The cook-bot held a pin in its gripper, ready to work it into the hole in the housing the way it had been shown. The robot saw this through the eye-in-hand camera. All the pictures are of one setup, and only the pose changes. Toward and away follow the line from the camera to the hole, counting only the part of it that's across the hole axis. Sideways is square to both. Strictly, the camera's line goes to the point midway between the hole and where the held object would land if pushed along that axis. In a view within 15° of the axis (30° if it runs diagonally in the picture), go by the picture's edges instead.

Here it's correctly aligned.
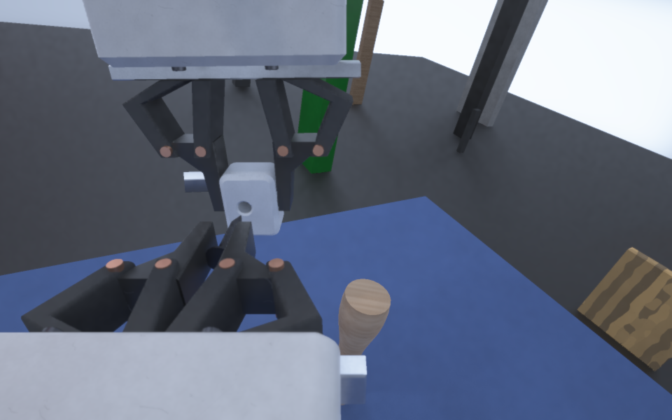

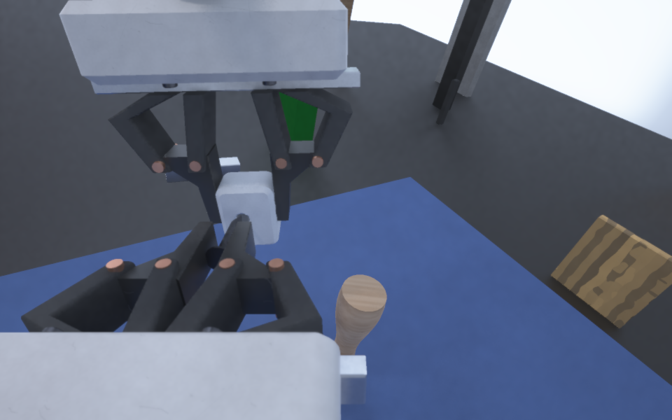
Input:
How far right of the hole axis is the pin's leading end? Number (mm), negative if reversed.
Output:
-1.3
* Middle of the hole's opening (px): [242, 220]
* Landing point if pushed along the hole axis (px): [241, 214]
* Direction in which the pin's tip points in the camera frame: [0.01, -0.49, 0.87]
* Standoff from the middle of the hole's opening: 1.3 mm

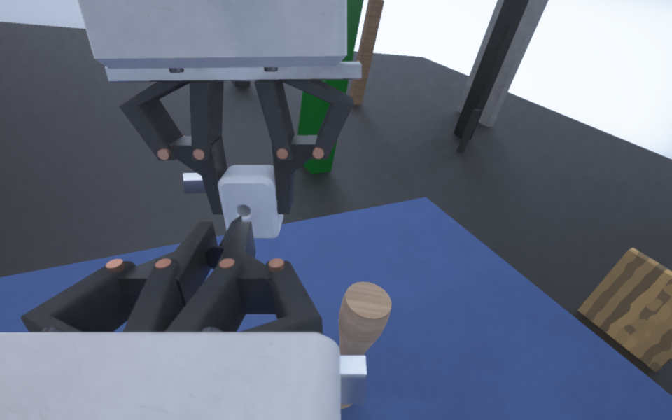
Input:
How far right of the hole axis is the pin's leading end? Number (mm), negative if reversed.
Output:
-0.2
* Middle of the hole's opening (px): [243, 211]
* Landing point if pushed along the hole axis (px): [243, 211]
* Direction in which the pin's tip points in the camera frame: [0.01, -0.49, 0.87]
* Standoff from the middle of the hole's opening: 4.1 mm

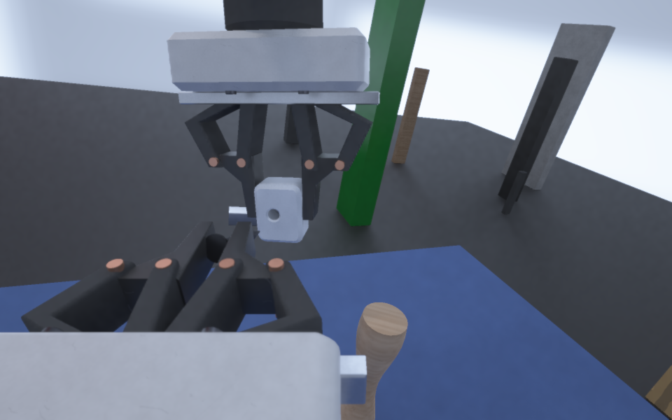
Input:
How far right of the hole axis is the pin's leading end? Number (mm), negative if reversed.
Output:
2.5
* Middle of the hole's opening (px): [273, 215]
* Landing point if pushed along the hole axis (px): [277, 210]
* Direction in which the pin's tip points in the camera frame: [0.29, -0.14, 0.95]
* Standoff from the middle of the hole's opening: 27.7 mm

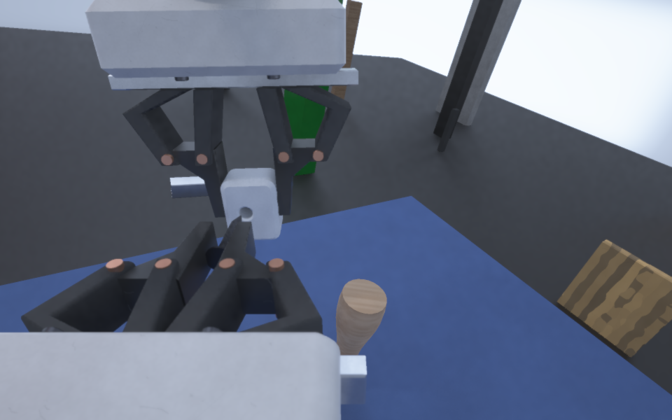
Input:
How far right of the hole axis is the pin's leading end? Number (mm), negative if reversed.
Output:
-1.7
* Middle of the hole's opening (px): [245, 213]
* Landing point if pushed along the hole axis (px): [244, 207]
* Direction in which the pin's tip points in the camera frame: [0.01, -0.49, 0.87]
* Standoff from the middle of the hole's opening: 8.0 mm
